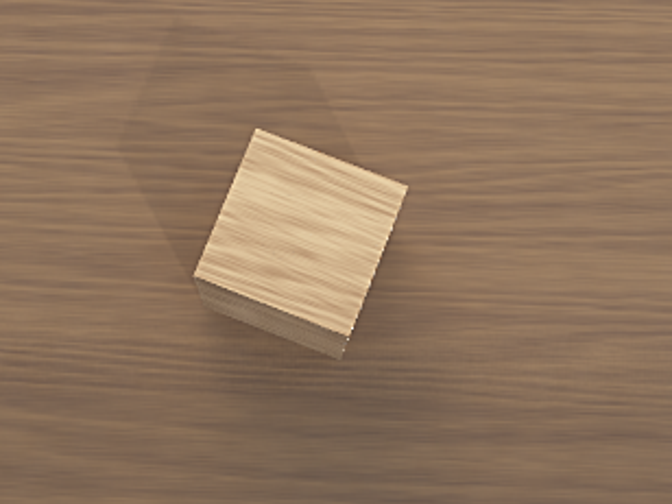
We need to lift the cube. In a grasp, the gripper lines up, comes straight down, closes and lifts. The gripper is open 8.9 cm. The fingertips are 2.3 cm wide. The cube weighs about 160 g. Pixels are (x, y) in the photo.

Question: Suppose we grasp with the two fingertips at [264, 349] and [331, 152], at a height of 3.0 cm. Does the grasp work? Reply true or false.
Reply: true
